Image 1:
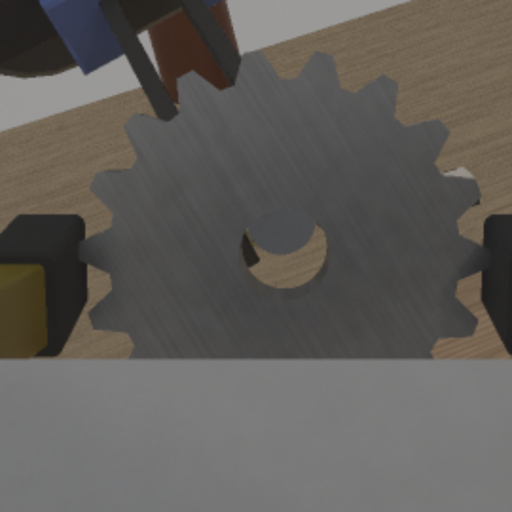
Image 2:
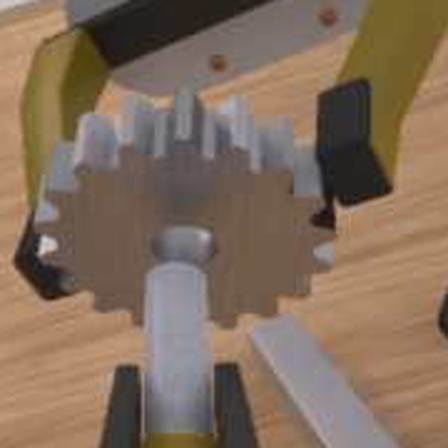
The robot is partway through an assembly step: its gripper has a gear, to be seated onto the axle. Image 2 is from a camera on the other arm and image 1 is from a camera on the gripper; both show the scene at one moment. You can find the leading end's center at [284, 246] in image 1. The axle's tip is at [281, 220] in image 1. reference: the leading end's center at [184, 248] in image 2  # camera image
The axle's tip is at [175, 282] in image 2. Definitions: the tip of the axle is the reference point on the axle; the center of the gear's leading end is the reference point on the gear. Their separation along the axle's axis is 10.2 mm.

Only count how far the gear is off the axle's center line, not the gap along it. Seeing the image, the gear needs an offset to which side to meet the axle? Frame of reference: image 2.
The left

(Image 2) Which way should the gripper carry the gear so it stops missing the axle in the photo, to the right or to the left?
It should carry it to the left.

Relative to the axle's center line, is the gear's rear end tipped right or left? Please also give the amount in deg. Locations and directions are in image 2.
4 degrees right

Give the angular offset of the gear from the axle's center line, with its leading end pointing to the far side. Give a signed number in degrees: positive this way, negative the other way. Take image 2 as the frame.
2

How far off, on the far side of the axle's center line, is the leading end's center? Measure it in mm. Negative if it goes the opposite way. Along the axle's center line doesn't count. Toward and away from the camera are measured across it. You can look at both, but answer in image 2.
2.6
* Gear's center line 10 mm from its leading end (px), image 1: [284, 253]
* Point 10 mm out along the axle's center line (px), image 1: [286, 225]
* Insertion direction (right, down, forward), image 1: [-0.07, -0.03, 1.00]
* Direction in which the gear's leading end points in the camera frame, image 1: [0.00, -0.03, 1.00]
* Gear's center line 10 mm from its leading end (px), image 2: [186, 207]
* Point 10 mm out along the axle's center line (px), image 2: [174, 239]
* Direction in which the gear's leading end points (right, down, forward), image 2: [-0.05, 0.79, -0.61]
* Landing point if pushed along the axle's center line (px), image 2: [185, 291]
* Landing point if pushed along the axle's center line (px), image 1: [279, 240]

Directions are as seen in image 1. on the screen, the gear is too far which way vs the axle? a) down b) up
a
